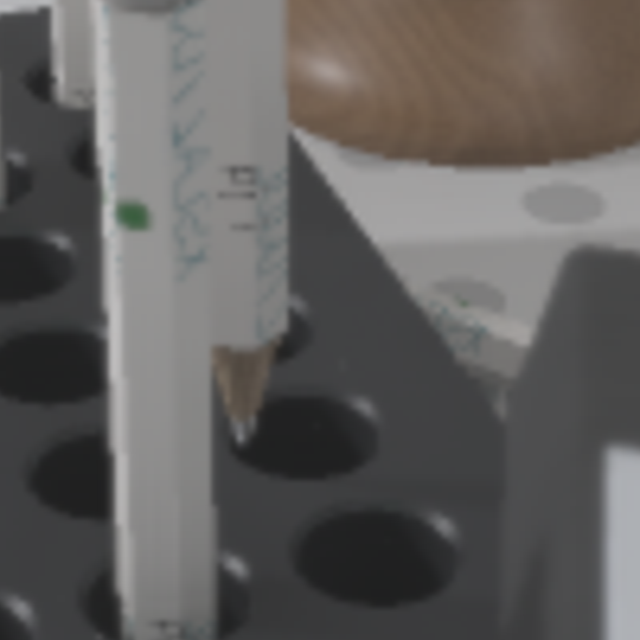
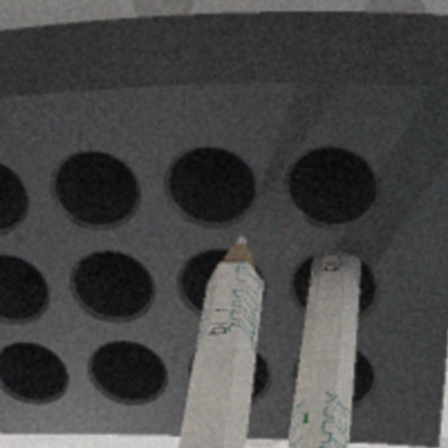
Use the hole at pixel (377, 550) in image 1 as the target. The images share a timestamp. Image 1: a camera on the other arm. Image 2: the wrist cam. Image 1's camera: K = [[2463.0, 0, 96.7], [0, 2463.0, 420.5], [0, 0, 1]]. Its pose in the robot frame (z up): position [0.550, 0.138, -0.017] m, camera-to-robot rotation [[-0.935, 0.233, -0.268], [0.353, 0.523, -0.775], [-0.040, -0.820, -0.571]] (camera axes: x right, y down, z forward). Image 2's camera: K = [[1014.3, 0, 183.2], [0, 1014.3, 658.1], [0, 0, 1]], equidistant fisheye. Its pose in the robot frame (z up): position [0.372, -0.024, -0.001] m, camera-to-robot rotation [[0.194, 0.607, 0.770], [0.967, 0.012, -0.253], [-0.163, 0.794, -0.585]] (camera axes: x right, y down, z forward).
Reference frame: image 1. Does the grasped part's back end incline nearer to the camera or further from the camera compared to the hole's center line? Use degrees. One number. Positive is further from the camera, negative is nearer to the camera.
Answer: -3
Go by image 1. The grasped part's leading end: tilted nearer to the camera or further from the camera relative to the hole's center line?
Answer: Further
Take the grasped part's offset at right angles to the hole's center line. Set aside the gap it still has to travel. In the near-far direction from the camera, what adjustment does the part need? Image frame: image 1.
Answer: Move it nearer the camera.
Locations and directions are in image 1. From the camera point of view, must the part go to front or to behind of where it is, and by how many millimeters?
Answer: To front, 13.0 mm
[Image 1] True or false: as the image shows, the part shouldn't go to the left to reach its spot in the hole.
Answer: True
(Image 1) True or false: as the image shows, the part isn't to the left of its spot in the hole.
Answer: False
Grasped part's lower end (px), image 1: (243,441)
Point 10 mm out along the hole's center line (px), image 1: (379,472)
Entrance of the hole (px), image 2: (332,188)
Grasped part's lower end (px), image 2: (242,238)
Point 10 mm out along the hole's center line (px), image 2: (329,212)
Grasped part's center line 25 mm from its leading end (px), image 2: (231,312)
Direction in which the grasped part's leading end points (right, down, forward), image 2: [0.12, -0.81, 0.57]
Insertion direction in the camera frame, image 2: [0.16, -0.79, 0.59]
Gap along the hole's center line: 4.5 mm
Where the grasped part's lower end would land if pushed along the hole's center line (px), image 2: (244,227)
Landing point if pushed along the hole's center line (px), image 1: (243,475)
